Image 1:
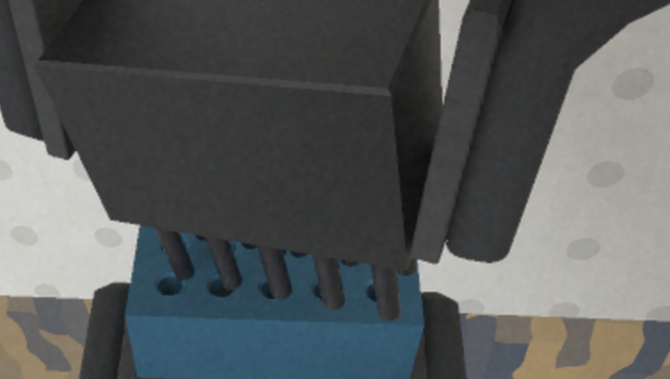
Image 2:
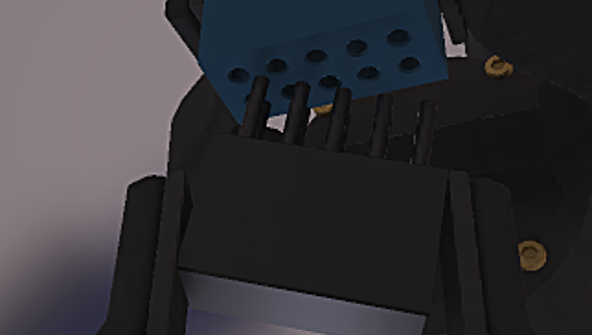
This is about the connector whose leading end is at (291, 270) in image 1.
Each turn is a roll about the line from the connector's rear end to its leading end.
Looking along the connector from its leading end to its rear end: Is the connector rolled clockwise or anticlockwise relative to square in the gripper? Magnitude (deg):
0°
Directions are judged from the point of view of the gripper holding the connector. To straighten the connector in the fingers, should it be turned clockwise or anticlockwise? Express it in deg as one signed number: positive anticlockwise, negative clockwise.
0
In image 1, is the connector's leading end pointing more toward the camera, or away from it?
Away
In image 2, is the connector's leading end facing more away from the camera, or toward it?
Away
